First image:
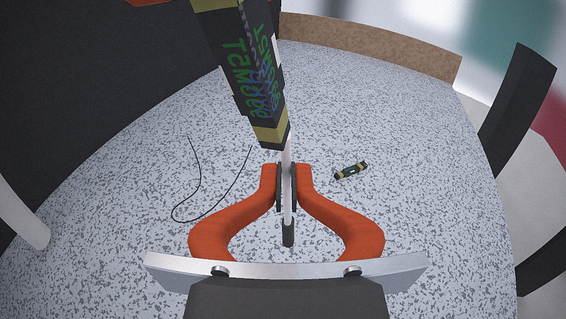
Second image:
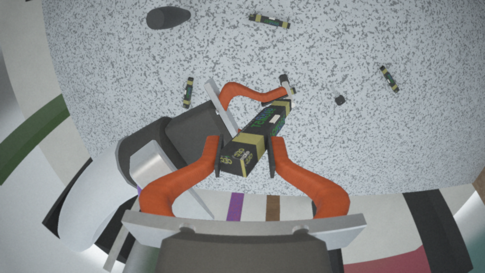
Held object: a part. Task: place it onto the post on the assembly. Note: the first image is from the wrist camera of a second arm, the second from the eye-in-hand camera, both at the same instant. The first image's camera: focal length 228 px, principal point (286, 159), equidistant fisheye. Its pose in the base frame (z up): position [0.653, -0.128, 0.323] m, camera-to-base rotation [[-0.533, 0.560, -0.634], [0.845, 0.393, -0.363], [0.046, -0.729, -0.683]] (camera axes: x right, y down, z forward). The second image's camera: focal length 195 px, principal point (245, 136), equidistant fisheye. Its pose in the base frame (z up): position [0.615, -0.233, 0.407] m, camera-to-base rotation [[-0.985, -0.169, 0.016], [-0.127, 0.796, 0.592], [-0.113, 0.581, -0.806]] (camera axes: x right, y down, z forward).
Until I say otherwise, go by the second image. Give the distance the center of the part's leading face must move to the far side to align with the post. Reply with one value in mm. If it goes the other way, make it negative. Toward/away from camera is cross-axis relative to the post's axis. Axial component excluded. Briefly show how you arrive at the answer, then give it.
The second image: leading end at (284, 104), post at (290, 105)
The first image: leading end at (276, 137), post at (285, 135)
Let g be the gap along the axis, d the offset away from the second image's camera, and s the offset to the right in the second image
s ≈ -4.9 mm
In the second image it looks -2.1 mm out along the axis: 0.39 g + 0.92 d + 0.04 s = -2.1
In the first image it looks -0.4 mm out along the axis: 0.81 g - 0.09 d + 0.57 s = -0.4
Solving: g = 2.6 mm, d = -3.2 mm
Final answer: +3.2

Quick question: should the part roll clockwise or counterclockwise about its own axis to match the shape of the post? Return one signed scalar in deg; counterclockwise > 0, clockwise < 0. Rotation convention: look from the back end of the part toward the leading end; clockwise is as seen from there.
+7

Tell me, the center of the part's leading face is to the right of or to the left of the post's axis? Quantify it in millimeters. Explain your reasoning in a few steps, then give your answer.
Leading end at (284, 104), post at (290, 105)
Gap along the axis ≈ 2.5 mm
Pushed straight on, it lands at (284, 103)
Its miss has a component of 6.0 px left
Scale that way ≈ 1.23 px/mm
Offset = 6.0 / 1.23 = 4.9 mm
Final answer: left, 4.9 mm

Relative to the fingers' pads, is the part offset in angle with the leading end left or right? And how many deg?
right, 27 deg

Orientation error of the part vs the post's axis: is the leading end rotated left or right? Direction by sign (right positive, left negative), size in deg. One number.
+21

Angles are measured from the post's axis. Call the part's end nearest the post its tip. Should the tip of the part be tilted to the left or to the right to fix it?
The tip should be tilted to the left.

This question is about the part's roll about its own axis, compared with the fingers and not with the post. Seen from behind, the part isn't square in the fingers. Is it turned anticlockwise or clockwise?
anticlockwise
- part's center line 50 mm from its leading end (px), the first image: (240, 24)
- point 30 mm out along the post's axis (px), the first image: (283, 67)
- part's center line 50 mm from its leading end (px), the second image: (258, 134)
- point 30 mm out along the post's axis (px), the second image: (294, 122)
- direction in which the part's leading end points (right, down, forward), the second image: [0.46, -0.49, 0.74]
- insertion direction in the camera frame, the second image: [0.11, -0.52, 0.85]
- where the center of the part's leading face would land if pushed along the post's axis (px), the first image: (276, 142)

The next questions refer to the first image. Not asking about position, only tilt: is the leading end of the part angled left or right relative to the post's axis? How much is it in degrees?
right, 8 deg

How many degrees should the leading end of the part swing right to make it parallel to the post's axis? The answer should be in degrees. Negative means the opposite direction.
-8

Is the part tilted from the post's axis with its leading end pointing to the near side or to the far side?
far side

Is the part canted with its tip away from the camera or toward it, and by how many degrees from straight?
Tip away from the camera, 20°
